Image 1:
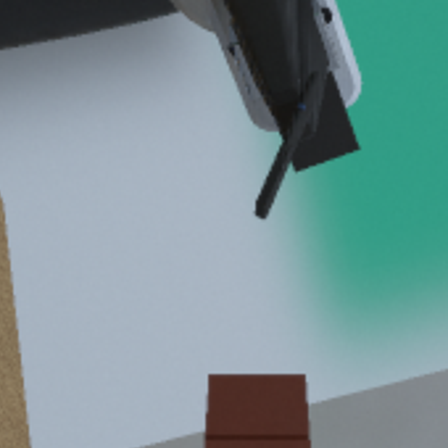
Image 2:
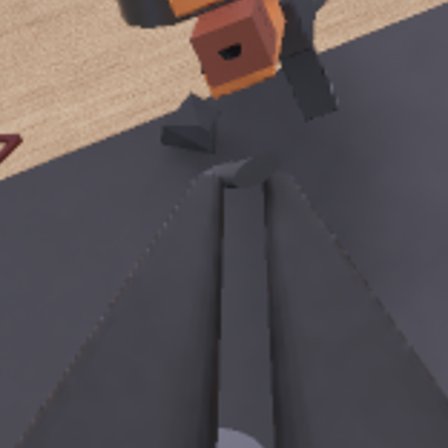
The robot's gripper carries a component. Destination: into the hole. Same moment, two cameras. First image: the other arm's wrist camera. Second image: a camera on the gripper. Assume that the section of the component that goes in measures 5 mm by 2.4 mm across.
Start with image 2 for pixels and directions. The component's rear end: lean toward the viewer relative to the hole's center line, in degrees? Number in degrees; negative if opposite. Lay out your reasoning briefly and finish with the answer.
Tip at (206, 179)
30 mm back along its center line: (245, 172)
If it were straight, that would be at (182, 276)
The difference has a component of 98.4 px toward the viewer
At about 6.42 px/mm, that's 98.4 / 6.42 = 15.3 mm
Its rear end leans asin(15.3 / 30) = 31° that way, so its tip points away from the viewer
Final answer: 31

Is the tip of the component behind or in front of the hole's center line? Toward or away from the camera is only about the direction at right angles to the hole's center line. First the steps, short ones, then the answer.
Image 2: tip at (206, 179), hole at (231, 52)
Image 1: tip at (259, 212), hole at (256, 423)
Let g be the gap along the axis, d the offset away from image 2's camera, and s the offset to the right in image 2
s ≈ 1.2 mm
In image 2 it looks 21.6 mm out along the axis: 0.33 g + 0.94 d - 0.01 s = 21.6
In image 1 it looks 40.0 mm out along the axis: 0.56 g - 0.49 d + 0.67 s = 40.0
Solving: g = 68.9 mm, d = -1.2 mm
Final answer: in front

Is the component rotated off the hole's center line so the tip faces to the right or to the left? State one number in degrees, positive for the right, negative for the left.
-9

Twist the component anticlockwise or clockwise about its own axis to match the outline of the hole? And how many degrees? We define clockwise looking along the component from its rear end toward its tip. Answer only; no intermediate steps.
clockwise, 6 degrees
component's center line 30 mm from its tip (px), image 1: (305, 106)
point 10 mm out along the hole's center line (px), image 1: (256, 384)
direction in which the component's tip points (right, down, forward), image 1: [-0.29, 0.75, -0.59]
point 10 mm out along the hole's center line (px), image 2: (227, 66)
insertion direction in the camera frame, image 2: [0.01, -0.32, 0.95]
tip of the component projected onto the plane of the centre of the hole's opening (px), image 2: (237, 48)
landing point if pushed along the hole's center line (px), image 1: (260, 411)

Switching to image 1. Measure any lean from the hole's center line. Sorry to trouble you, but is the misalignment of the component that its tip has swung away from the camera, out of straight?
Yes

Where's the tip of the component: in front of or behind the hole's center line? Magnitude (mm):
in front, 1.9 mm

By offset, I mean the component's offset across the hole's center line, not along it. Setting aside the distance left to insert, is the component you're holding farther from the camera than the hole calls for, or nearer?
Nearer

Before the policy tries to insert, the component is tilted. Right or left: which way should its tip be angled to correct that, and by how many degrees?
Right, 19 degrees

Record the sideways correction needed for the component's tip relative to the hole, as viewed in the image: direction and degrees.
Right, 19°

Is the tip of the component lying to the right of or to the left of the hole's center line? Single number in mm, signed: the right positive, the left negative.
0.5
